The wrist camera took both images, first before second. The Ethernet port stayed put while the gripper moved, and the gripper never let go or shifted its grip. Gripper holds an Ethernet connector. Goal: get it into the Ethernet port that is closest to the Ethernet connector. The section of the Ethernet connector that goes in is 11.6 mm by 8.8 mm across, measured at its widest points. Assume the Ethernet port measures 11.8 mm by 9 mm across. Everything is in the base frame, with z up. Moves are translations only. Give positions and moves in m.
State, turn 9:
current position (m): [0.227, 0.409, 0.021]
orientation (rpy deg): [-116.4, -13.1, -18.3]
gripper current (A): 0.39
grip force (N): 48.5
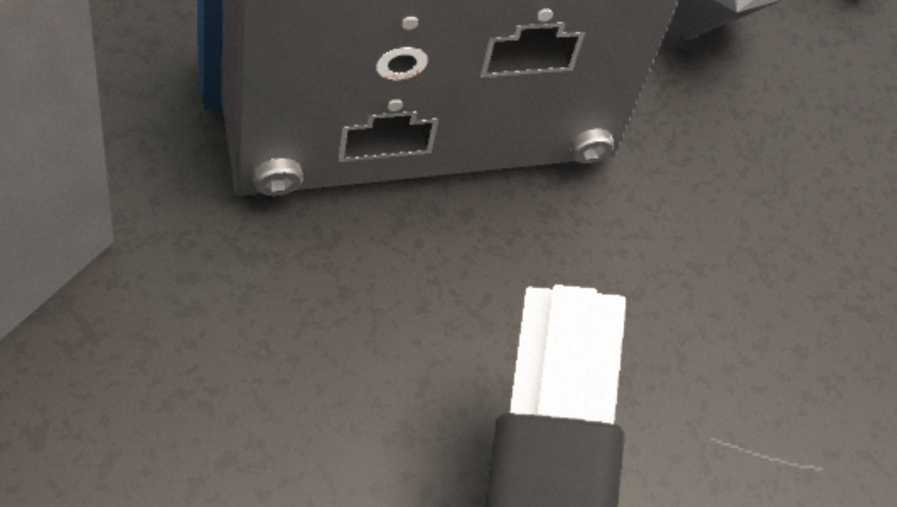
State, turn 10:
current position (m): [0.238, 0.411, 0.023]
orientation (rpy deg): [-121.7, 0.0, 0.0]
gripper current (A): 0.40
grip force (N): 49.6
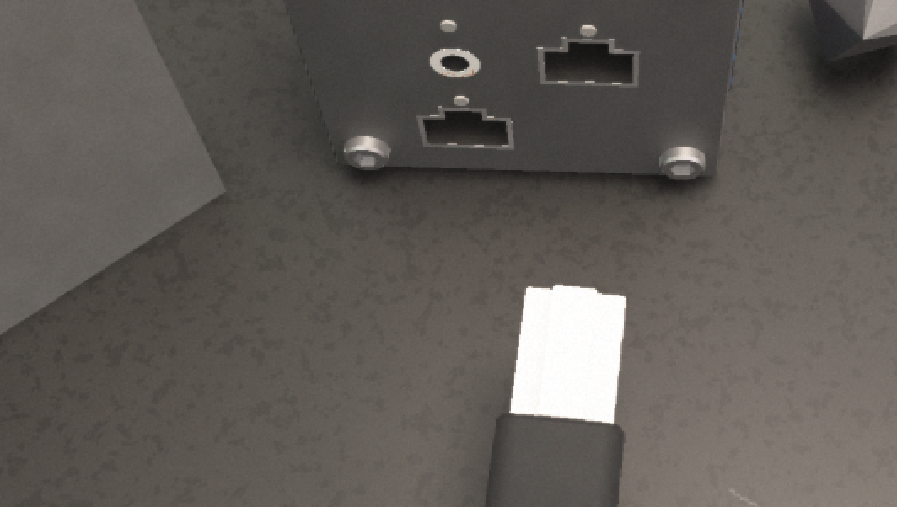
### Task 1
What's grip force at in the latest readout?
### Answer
49.6 N

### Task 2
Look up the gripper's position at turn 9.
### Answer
[0.227, 0.409, 0.021]

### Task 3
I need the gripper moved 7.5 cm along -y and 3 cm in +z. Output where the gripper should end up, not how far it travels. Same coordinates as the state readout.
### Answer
[0.238, 0.336, 0.053]
